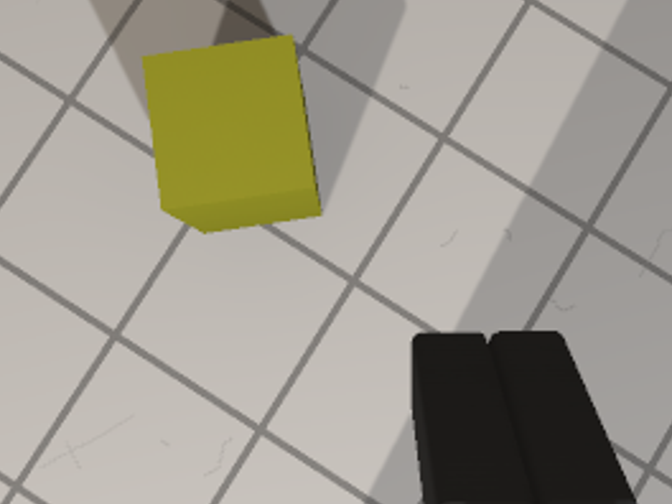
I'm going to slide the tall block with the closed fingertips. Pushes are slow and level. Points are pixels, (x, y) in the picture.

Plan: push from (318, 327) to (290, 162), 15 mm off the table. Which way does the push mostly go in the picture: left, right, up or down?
up

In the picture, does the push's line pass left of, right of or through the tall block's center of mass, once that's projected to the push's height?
Right of it

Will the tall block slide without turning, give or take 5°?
No.
